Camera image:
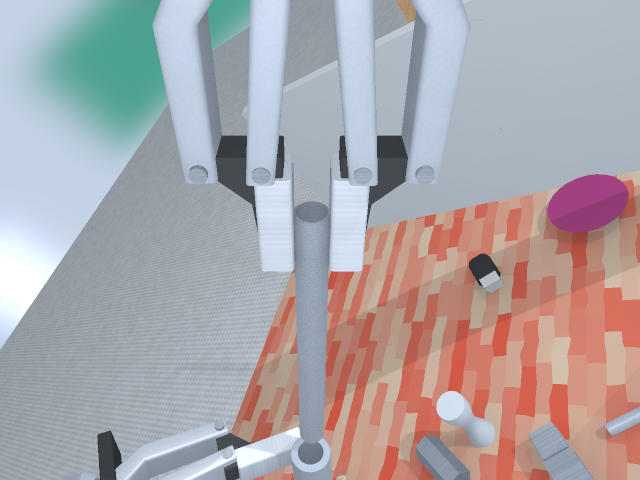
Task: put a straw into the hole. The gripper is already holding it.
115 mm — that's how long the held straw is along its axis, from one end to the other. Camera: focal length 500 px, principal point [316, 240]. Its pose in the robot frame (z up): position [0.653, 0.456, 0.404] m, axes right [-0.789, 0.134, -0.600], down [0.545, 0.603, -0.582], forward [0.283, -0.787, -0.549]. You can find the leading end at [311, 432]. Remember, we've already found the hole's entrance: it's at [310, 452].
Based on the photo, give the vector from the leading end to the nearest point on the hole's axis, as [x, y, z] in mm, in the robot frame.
[1.1, 3.6, 0.8]

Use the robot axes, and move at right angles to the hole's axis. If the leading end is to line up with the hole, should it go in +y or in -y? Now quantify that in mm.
+y, 3.6 mm

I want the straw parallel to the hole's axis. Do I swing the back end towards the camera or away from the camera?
Away

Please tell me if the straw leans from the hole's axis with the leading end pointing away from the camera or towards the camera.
Away

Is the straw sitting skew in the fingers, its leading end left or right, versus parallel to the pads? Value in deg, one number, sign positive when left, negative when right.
0

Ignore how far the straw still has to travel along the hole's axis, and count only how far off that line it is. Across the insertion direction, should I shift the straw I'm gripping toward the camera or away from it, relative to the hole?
I should shift it toward the camera.

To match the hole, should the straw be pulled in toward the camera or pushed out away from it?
Pulled in
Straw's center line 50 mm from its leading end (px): [311, 358]
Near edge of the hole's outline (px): [311, 464]
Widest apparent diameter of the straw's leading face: 24 px
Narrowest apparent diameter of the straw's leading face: 22 px
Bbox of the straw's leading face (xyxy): [299, 421, 323, 443]
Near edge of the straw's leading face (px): [312, 443]
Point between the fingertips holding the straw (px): [311, 256]
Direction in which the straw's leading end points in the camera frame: [-0.01, 0.76, 0.65]
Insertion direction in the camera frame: [0.04, 0.79, 0.61]
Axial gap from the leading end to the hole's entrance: 9.1 mm
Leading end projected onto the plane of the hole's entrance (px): [312, 443]
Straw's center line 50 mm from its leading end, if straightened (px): [305, 354]
